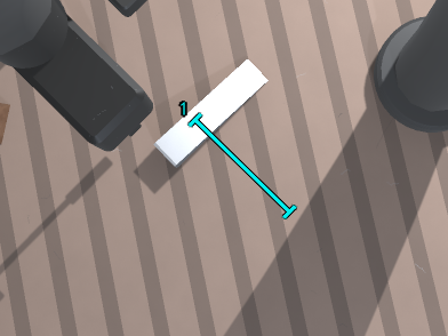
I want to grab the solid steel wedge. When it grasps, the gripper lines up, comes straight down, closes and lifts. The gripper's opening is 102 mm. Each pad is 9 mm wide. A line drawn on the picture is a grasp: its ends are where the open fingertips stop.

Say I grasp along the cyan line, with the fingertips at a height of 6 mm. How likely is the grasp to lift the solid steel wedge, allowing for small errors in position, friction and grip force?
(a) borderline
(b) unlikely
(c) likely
b
